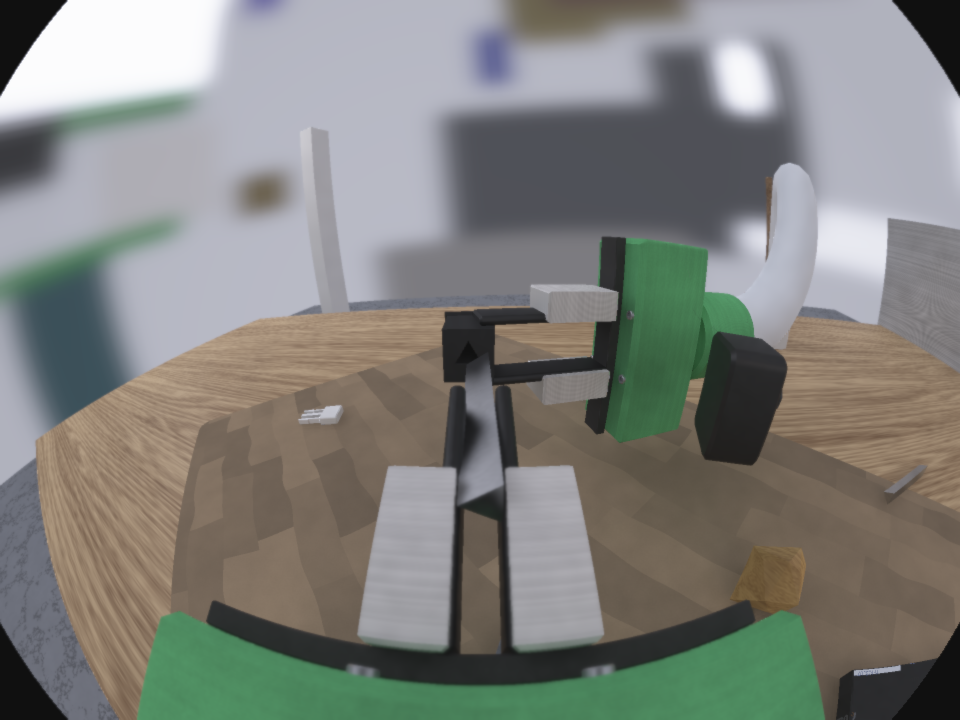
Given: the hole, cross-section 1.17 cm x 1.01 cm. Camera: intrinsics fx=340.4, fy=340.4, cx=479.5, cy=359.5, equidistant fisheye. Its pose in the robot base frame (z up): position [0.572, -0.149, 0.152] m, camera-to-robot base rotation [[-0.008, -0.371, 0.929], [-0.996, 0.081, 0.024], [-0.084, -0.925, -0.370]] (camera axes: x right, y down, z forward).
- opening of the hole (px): [468, 356]
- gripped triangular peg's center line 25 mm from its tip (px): [482, 388]
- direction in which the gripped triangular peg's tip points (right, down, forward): [-0.01, -0.32, 0.95]
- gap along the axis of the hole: 0.90 cm
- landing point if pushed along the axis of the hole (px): [480, 357]
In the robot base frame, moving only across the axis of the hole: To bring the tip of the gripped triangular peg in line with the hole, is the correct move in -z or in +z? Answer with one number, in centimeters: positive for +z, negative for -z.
0.07
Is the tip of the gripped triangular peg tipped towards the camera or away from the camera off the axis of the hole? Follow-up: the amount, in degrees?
1° away
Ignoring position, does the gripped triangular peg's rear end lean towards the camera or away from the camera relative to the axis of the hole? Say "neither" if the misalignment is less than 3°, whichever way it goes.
neither
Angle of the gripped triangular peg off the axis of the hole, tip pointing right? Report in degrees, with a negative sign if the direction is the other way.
0
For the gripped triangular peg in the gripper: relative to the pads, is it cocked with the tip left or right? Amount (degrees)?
1° left
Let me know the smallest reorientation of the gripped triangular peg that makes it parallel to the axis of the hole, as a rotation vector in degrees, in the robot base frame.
[0, -1, -1]
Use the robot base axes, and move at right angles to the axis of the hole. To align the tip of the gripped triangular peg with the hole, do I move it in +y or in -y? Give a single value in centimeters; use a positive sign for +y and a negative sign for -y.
0.54
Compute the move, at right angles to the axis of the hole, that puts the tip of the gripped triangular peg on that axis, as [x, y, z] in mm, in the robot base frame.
[0.0, 5.4, 0.7]
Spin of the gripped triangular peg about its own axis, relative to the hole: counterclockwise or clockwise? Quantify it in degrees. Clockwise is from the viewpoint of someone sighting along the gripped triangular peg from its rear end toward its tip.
29° clockwise
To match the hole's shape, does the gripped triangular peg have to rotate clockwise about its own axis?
no
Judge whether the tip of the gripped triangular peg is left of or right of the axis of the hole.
right
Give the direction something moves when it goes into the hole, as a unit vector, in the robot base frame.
[1.00, 0.00, -0.04]
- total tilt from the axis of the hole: 1°
